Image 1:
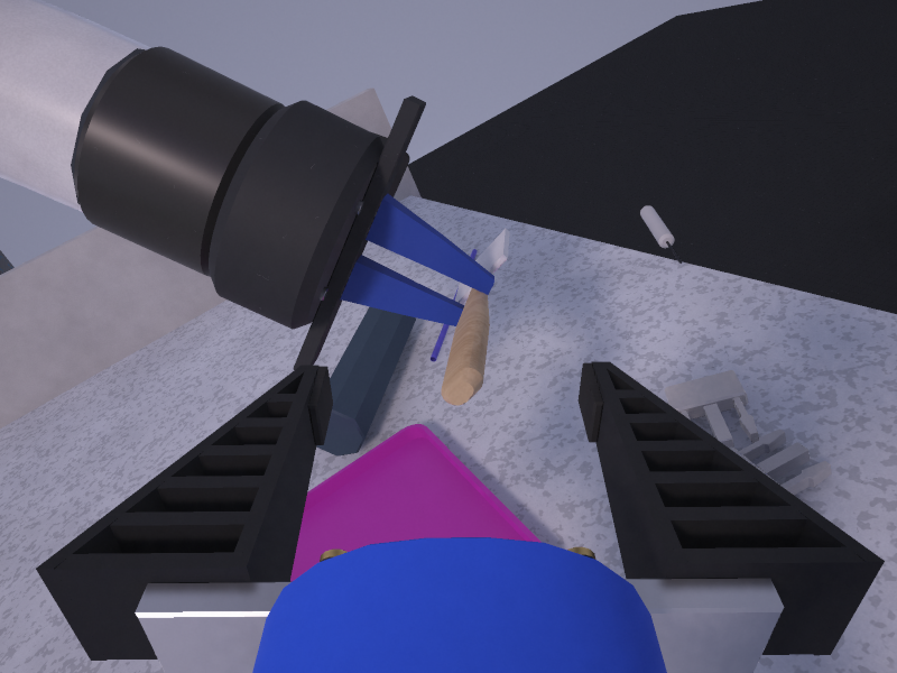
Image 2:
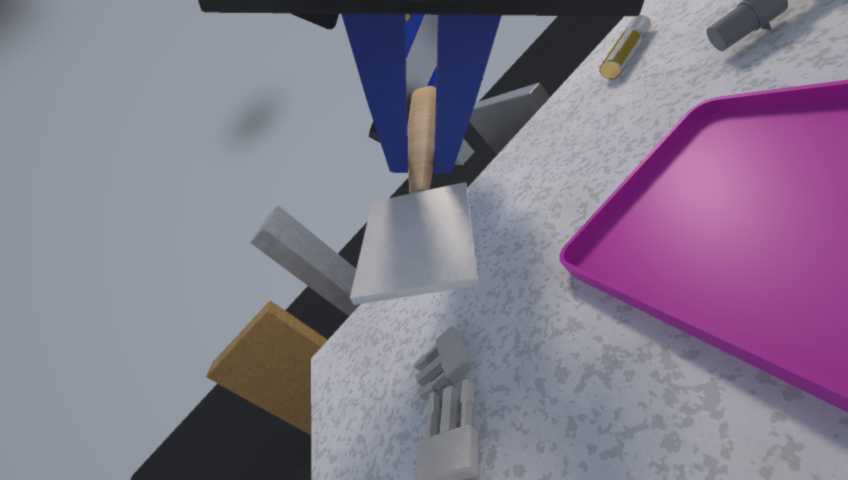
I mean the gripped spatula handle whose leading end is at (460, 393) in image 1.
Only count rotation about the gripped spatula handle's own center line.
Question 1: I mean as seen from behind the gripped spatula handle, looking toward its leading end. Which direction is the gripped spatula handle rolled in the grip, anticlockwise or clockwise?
anticlockwise
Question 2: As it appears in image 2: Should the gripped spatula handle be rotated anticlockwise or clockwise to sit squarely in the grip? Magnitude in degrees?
15.5° clockwise
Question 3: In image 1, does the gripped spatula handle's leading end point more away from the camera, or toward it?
toward
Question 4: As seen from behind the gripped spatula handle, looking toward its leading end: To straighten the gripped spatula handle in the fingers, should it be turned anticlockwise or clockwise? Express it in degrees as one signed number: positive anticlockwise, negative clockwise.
-15.5
